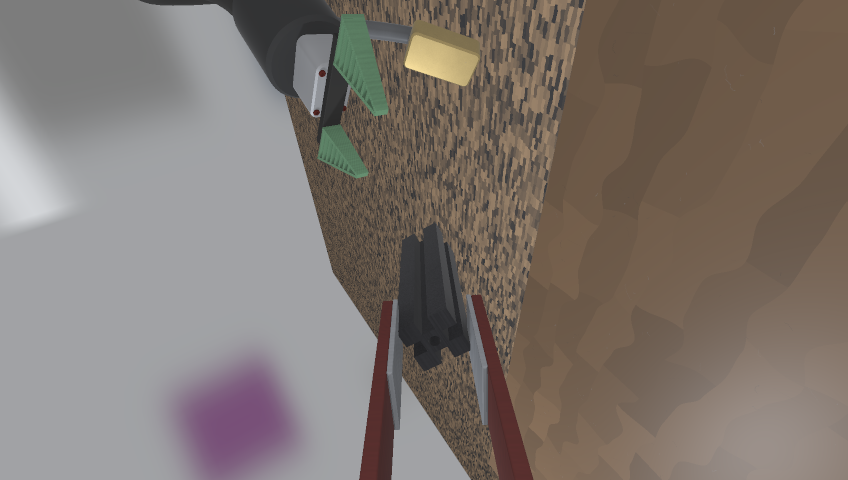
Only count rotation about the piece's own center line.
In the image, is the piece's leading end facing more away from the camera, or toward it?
Away

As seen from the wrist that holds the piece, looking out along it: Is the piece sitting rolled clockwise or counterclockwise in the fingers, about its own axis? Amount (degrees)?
Counterclockwise, 26 degrees
